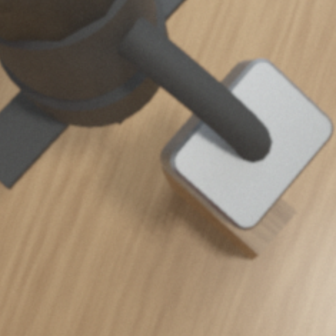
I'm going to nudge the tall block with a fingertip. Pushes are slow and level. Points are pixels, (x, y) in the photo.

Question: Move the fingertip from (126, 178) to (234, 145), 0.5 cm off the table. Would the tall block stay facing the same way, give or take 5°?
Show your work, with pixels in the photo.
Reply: In the photo, it goes mostly right.
The center of mass is at (227, 198). Projected to the push's height, it's at (226, 204).
The push's line passes above the center of mass.
Pushing right, above the center of mass, turns it clockwise.
Answer: No.
